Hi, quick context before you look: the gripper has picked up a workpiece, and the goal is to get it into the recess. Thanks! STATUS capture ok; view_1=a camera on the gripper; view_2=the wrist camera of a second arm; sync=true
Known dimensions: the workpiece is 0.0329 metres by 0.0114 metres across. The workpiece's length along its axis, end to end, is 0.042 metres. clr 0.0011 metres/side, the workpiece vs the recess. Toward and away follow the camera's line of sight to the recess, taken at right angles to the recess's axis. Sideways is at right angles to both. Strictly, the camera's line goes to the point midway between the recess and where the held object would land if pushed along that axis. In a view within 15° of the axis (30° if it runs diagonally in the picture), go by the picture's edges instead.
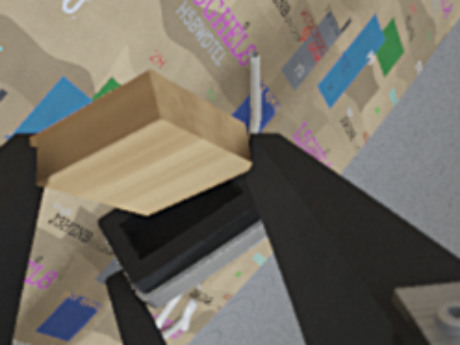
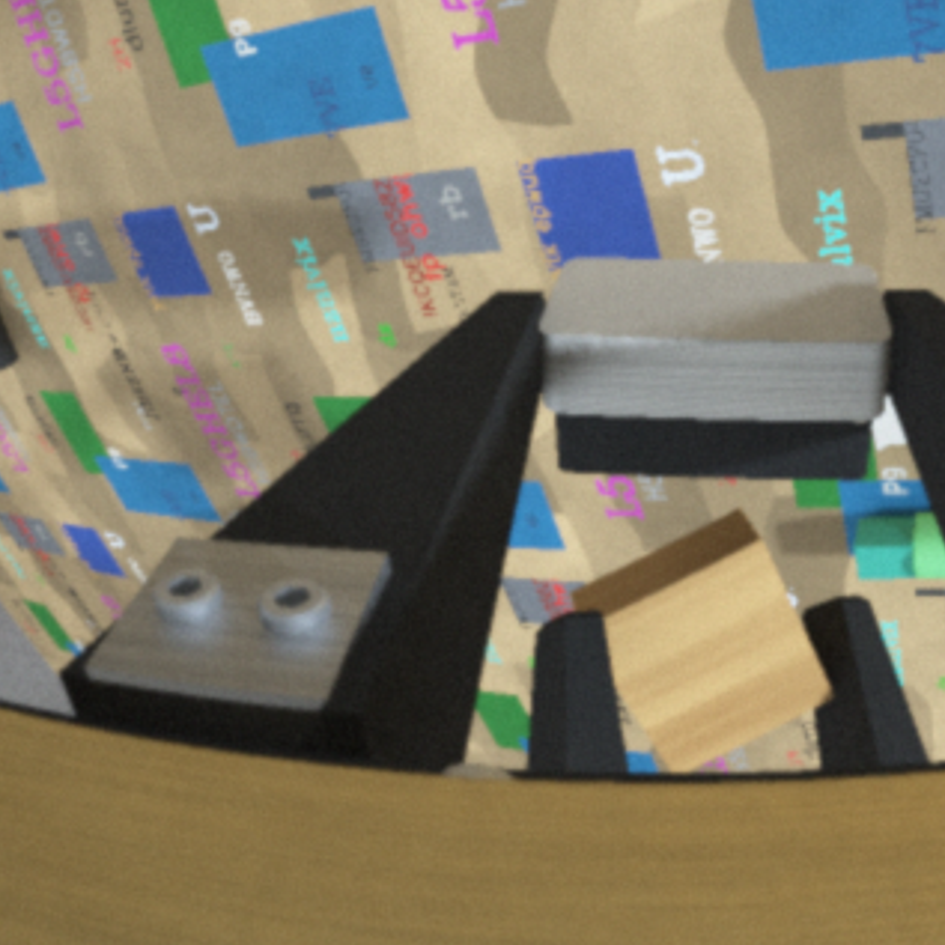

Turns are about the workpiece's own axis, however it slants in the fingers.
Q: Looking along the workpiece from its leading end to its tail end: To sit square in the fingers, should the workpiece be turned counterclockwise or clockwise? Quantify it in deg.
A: Counterclockwise, 14 degrees
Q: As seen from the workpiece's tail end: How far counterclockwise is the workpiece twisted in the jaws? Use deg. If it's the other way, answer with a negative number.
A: 14
